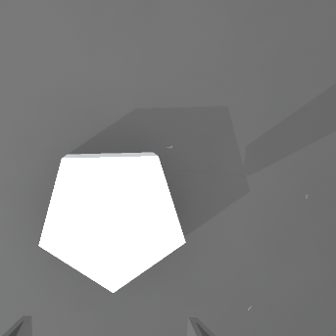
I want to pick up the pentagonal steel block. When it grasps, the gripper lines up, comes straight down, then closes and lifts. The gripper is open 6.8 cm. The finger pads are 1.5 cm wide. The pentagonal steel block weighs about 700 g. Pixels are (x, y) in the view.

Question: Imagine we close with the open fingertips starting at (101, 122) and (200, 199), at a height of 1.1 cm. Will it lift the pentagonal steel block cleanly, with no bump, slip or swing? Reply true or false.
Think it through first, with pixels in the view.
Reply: Way in: clear.
The fingers overlap it by 1.1 cm from their tips.
They meet a corner or a slope.
That's too steep for friction to hold.
Answer: false
